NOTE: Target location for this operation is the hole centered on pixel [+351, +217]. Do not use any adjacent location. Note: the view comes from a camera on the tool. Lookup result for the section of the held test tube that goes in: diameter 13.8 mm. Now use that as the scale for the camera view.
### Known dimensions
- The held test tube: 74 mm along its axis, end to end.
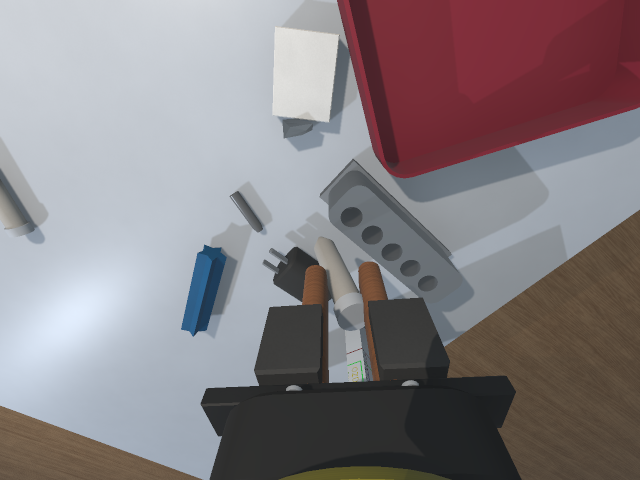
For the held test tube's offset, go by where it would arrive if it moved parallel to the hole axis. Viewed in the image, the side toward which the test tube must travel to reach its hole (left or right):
Right
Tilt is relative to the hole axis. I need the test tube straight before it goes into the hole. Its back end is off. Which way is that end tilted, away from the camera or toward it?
Away from the camera.
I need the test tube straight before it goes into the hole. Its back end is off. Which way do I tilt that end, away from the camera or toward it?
Toward the camera.
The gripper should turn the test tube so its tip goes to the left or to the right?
So the tip goes to the right.
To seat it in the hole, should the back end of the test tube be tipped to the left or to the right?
left
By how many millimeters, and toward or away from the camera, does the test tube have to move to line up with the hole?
13.2 mm toward the camera.
